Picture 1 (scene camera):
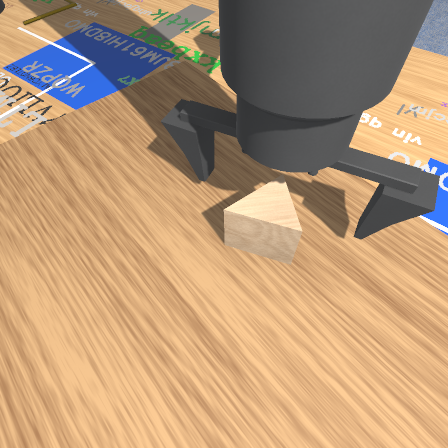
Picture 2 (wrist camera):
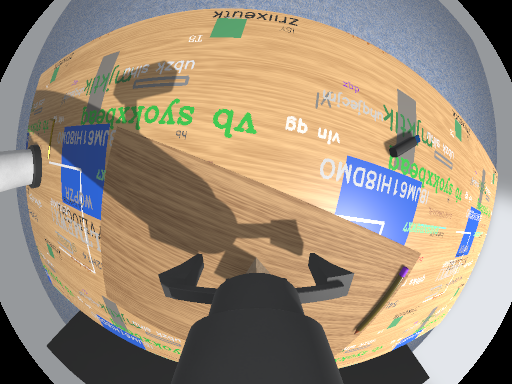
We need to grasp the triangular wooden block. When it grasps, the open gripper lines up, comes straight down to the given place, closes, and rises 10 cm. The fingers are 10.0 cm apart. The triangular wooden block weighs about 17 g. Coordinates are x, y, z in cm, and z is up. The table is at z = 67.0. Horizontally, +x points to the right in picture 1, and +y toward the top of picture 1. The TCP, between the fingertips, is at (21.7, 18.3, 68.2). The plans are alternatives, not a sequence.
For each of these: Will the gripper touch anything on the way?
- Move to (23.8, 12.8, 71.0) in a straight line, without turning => Yes.
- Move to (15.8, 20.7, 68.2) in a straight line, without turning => Yes.
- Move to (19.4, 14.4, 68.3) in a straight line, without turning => No.
